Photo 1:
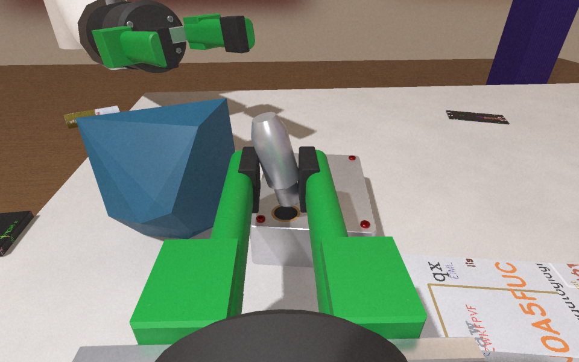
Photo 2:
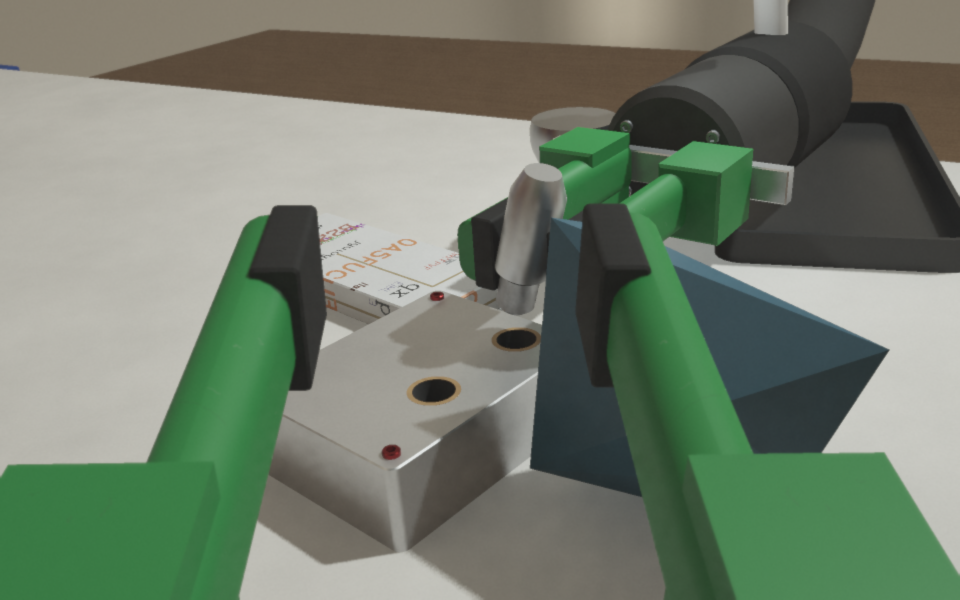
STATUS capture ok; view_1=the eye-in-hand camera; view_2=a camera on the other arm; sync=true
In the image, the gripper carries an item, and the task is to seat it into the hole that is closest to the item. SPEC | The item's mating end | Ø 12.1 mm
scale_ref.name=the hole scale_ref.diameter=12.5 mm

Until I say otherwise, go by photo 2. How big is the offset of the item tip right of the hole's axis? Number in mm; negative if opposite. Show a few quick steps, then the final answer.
Tip at [514, 307], hole at [516, 339]
Gap along the axis ≈ 9.1 mm
Pushed straight in, it lands at [515, 333]
Its miss has a component of 0.8 px left
Scale that way ≈ 3.23 px/mm
Offset = 0.8 / 3.23 = 0.2 mm
=> -0.2
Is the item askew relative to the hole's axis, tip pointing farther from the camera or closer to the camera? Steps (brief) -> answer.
If it were straight, the item would be seen about 63° from end-on
It's seen about 55° from end-on
Its rear end leans 63 - 55 = 8° closer to the camera, so its tip points farther from the camera
=> Farther
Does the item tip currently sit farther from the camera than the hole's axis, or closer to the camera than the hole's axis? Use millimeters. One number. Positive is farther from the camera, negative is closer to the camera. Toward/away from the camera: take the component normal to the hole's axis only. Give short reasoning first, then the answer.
Photo 2: tip at [514, 307], hole at [516, 339]
Photo 1: tip at [290, 202], hole at [285, 212]
Let g be the gap along the axis, d the offset away from photo 2's camera, and s the offset to the right in photo 2
s ≈ -0.2 mm
In photo 2 it looks 9.9 mm out along the axis: 0.88 g + 0.48 d = 9.9
In photo 1 it looks 5.4 mm out along the axis: 0.8 g - 0.49 d - 0.36 s = 5.4
Solving: g = 9.1 mm, d = 4.0 mm
=> 4.0
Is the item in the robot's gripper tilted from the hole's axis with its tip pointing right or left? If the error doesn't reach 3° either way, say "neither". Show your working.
Tip at [514, 307]
30 mm back along its center line: [532, 223]
If it were straight, that would be at [509, 215]
The difference has a component of 22.0 px right
At about 3.44 px/mm, that's 22.0 / 3.44 = 6.4 mm
Its rear end leans asin(6.4 / 30) = 12° that way, so its tip points left
=> Left
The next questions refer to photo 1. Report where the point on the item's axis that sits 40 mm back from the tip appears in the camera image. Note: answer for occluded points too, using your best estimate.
[268, 131]
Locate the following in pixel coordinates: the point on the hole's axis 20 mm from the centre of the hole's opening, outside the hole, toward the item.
[285, 180]
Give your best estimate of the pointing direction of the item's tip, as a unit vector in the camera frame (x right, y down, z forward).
[0.25, 0.82, 0.51]
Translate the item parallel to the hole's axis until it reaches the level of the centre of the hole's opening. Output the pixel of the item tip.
[290, 216]
